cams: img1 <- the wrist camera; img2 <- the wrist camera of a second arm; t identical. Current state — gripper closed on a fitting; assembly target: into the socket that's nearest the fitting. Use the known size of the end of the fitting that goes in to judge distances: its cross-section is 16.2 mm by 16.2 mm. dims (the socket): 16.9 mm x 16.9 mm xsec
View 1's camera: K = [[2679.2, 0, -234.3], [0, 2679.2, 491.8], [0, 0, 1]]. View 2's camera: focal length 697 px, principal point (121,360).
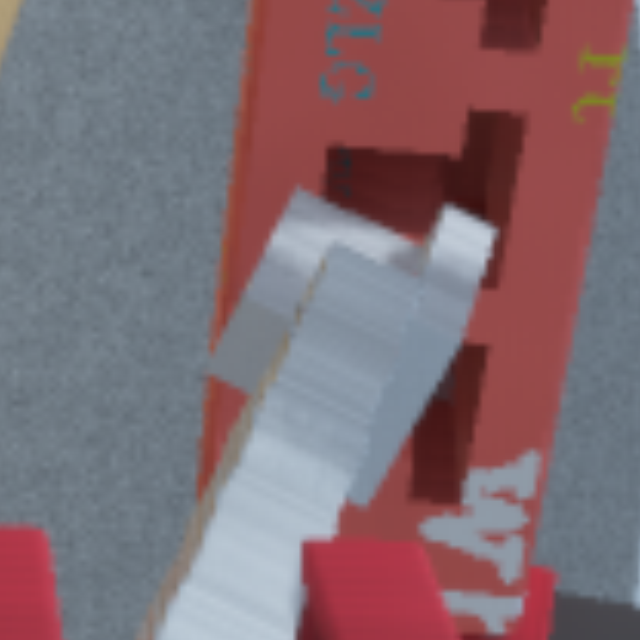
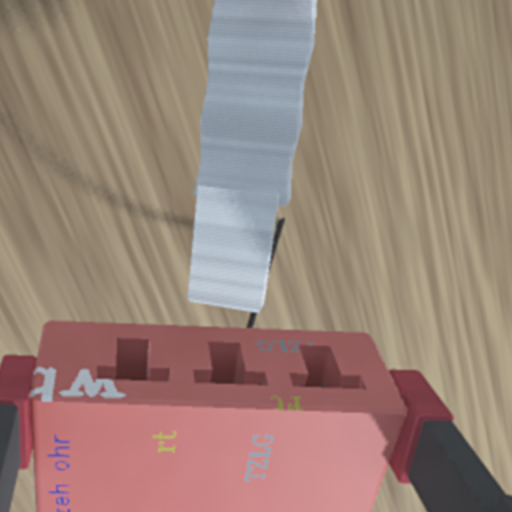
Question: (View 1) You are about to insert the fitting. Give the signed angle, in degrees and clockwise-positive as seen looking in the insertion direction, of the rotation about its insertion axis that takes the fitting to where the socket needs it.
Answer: -19°
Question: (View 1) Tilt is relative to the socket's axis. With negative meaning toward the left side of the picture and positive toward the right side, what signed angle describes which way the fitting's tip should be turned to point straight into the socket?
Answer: -9°
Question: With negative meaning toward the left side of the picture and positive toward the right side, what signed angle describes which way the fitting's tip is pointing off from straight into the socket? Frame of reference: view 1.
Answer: +9°
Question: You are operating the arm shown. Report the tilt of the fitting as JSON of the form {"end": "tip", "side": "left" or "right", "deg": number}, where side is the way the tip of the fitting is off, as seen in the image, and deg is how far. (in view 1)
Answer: {"end": "tip", "side": "right", "deg": 9}
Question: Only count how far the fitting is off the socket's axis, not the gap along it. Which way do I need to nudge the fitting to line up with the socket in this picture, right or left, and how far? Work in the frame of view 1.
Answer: Right, 4.8 mm
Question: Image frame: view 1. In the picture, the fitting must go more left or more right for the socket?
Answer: More right
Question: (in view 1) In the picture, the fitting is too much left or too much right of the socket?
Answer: Too much left
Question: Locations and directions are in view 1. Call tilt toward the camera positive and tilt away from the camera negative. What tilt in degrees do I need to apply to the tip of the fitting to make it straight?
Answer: +2°
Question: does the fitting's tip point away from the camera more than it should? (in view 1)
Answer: yes
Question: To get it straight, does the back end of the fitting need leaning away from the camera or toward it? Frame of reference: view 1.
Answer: Away from the camera
